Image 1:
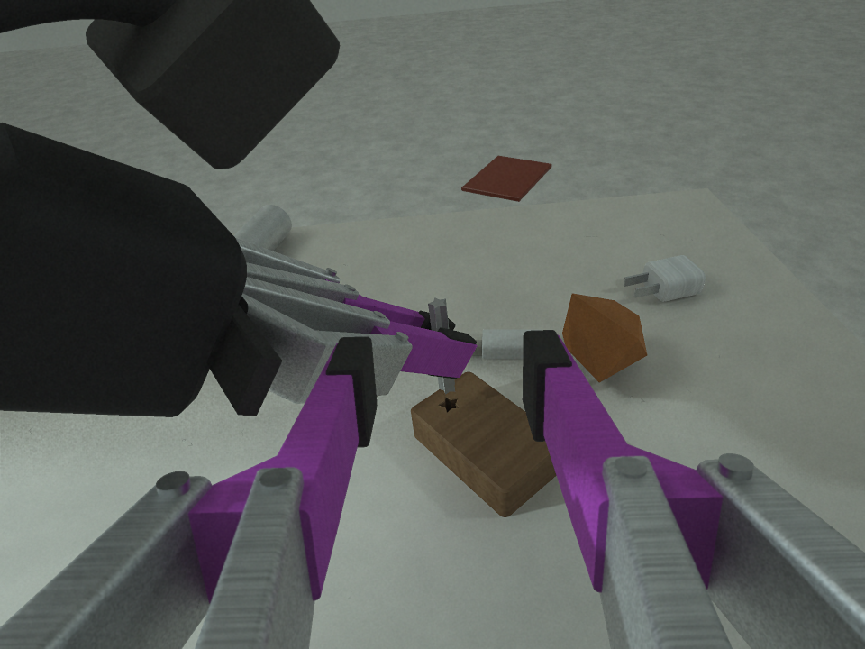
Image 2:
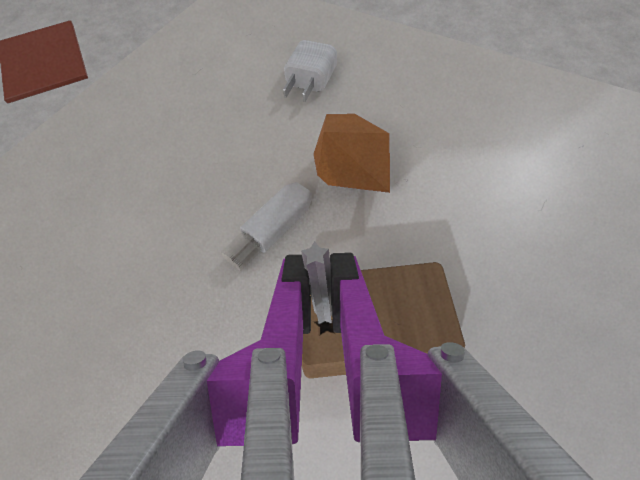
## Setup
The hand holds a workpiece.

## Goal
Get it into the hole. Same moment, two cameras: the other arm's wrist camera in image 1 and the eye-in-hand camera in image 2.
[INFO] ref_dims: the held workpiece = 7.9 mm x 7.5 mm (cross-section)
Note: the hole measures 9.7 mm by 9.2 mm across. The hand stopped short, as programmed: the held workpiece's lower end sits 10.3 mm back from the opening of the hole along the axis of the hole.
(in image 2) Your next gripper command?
Turn the workpiece 4° counterclockwise, as seen from its top. Then push it straight in.
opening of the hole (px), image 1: (449, 403)
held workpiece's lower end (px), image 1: (448, 388)
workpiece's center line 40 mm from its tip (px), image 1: (440, 320)
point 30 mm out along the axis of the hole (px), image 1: (445, 357)
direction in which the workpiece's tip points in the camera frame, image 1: [0.10, 0.79, 0.60]
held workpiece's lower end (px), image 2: (324, 315)
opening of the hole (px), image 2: (326, 324)
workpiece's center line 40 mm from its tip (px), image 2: (317, 268)
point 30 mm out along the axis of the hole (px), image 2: (324, 294)
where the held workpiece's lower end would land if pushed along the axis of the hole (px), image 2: (325, 324)
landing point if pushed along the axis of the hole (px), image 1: (449, 403)

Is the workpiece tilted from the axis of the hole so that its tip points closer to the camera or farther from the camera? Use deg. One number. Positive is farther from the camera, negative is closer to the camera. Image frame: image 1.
-1

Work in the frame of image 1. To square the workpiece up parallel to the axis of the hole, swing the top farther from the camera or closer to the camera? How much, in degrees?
closer, 1°
